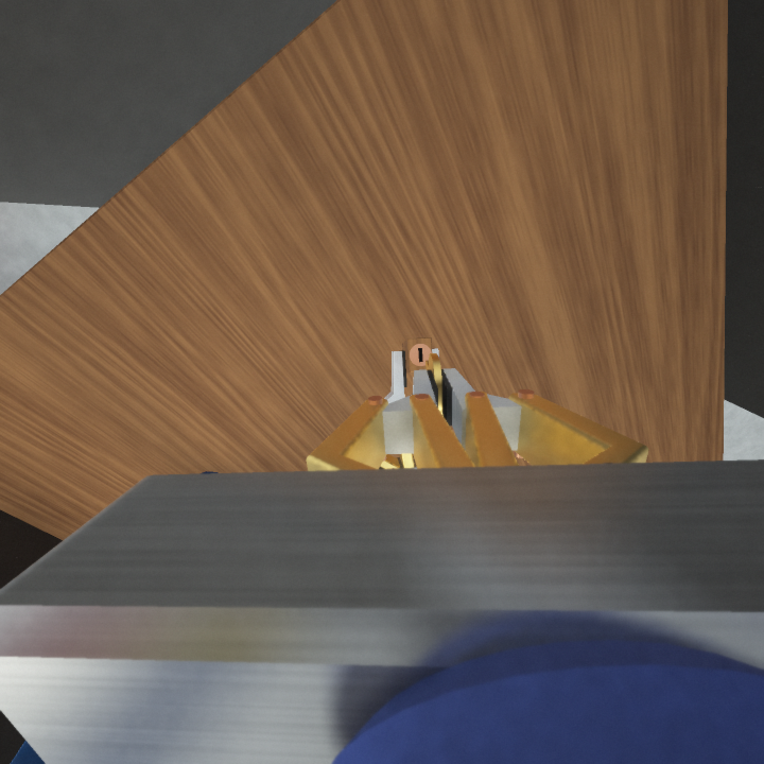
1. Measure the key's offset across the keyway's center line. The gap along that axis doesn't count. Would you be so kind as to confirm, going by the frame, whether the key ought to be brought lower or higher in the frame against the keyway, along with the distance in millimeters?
Higher, 5.8 mm
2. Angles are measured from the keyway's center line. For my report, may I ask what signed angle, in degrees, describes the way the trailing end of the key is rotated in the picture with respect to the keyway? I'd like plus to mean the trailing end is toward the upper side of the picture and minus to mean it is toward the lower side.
-18°
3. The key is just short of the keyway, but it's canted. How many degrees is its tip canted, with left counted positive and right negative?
-6°
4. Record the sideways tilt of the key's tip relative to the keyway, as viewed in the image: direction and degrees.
Right, 6°
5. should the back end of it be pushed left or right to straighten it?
right
